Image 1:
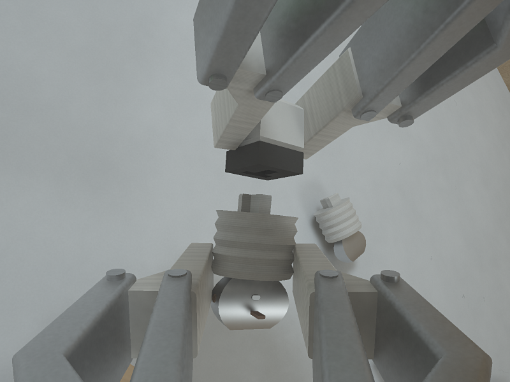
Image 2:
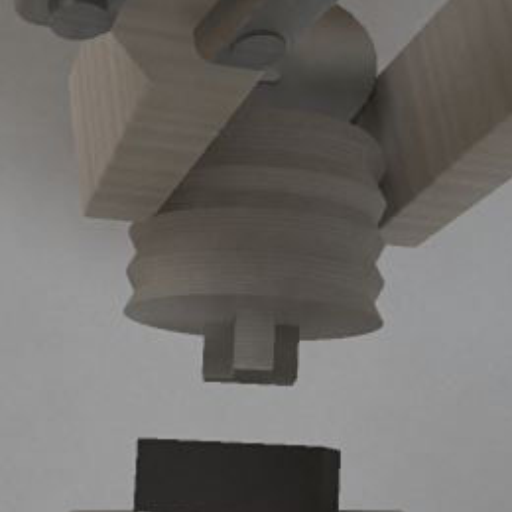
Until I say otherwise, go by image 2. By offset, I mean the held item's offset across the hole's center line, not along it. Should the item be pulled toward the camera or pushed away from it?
pulled

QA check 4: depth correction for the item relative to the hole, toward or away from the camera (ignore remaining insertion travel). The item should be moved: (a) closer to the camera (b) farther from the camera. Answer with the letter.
a

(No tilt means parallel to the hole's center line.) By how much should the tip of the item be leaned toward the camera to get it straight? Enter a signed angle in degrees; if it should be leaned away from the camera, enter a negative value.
-5°
